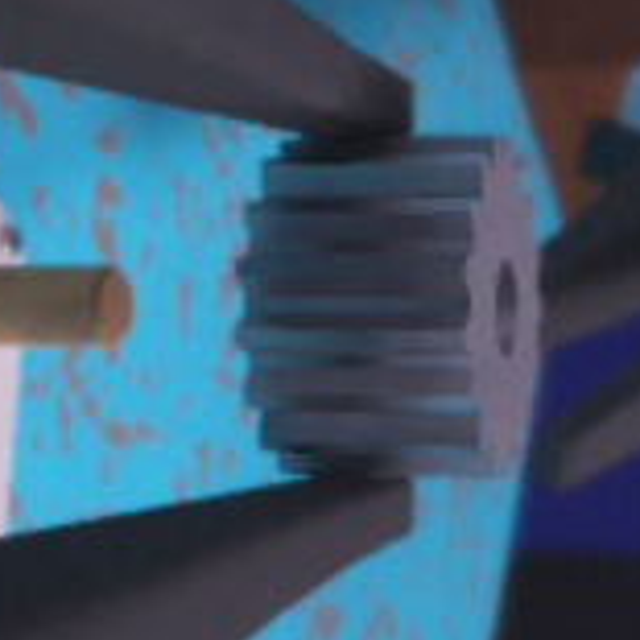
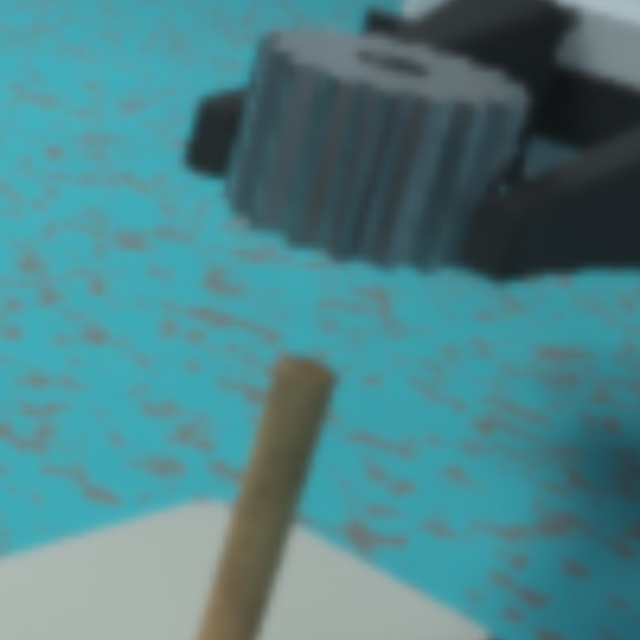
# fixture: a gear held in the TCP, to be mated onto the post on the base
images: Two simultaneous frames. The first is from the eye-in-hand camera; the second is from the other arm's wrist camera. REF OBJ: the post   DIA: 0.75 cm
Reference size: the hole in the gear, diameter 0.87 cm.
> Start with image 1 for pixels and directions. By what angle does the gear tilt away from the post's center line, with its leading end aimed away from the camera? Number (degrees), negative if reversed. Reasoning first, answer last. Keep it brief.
Leading end at (297, 306)
10 mm back along its center line: (406, 306)
If it were straight, that would be at (404, 306)
The difference has a component of 2.1 px farther from the camera
At about 3.81 px/mm, that's 2.1 / 3.81 = 0.6 mm
Its tail end leans asin(0.6 / 10) = 3° that way, so its leading end points closer to the camera
Answer: -3
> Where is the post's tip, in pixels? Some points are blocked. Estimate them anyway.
(117, 305)
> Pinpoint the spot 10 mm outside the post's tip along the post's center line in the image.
(219, 305)
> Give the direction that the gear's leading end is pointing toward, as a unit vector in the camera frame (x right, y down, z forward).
[-0.98, 0.00, 0.18]
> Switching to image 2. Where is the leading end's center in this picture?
(349, 224)
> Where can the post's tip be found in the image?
(308, 365)
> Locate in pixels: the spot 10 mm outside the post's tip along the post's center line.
(332, 286)
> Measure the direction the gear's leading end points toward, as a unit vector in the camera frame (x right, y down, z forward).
[-0.18, 0.90, 0.40]
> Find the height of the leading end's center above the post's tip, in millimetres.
17.5
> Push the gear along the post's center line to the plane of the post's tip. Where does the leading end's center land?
(307, 364)
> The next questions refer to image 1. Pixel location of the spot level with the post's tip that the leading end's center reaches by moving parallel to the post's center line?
(118, 306)
